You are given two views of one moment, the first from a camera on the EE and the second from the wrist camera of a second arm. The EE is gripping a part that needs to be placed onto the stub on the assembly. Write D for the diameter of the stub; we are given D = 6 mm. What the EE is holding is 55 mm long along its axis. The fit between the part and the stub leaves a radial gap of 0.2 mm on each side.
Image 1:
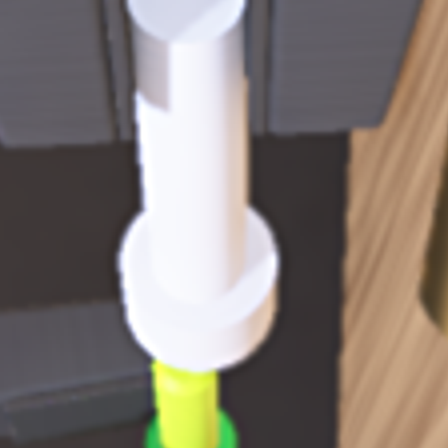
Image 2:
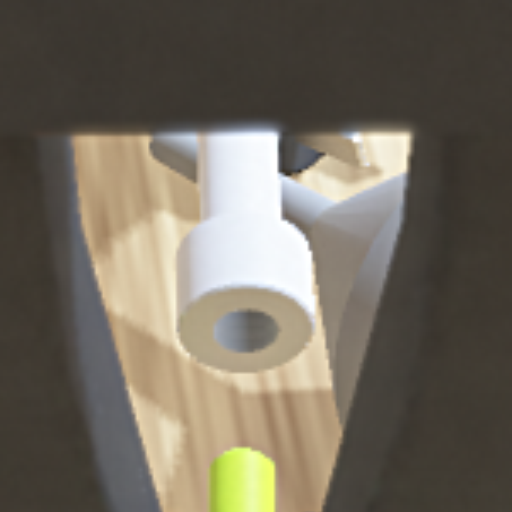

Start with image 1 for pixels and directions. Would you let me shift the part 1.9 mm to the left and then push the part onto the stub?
Not yet. Tilt the part's tail end 2° nearer to the camera, pivoting on its leading end. Then make that move, and slide it straight on.
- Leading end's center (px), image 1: (200, 301)
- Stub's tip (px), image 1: (184, 363)
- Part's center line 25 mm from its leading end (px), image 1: (195, 180)
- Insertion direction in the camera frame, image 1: [0.01, 0.49, 0.87]
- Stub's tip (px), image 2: (241, 462)
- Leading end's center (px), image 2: (246, 331)
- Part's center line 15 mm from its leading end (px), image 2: (240, 216)
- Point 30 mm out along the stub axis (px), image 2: (241, 218)
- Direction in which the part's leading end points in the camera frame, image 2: [0.04, 0.87, -0.48]
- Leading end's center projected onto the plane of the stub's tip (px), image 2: (246, 473)
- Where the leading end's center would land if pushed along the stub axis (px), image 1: (203, 364)
